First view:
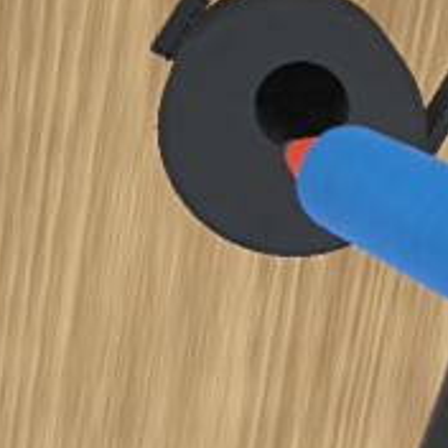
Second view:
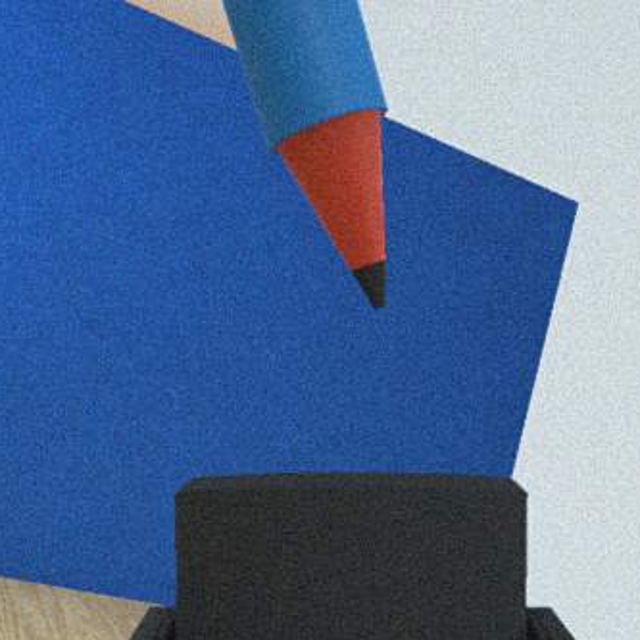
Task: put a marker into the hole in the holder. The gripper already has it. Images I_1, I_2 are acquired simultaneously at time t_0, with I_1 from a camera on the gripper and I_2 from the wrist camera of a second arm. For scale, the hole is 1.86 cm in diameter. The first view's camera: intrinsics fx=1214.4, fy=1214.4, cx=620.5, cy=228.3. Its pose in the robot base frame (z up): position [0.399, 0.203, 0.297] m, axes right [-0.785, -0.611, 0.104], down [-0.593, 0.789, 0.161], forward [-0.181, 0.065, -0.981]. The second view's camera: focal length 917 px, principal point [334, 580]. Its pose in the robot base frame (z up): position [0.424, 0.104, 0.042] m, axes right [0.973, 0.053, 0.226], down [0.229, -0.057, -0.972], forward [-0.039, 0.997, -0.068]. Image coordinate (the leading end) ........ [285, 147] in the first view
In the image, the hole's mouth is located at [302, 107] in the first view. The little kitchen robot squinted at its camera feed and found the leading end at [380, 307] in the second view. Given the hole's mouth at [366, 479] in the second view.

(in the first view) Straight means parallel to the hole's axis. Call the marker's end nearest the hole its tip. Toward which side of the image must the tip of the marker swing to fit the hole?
Right

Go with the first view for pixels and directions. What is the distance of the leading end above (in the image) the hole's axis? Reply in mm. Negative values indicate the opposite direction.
-1.8

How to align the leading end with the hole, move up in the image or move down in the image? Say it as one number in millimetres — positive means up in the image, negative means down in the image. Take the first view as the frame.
1.8

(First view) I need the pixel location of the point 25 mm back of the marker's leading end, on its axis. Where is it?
[347, 178]

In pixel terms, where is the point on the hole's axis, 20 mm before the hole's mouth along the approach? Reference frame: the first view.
[306, 129]

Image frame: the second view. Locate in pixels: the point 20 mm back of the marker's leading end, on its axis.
[339, 168]

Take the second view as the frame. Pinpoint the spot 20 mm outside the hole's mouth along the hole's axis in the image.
[366, 340]

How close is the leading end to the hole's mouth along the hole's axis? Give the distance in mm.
25.6 mm

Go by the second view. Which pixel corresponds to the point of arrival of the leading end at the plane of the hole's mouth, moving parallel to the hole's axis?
[379, 481]

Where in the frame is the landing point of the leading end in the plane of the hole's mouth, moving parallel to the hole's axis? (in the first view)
[282, 117]

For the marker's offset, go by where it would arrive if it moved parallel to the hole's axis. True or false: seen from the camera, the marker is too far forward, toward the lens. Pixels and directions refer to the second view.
False

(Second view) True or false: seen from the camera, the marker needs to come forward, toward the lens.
True

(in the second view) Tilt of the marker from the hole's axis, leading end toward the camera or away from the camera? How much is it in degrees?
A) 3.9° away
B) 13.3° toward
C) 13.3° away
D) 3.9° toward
C

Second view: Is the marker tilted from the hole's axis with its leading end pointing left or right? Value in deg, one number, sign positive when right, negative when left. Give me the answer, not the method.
17.3
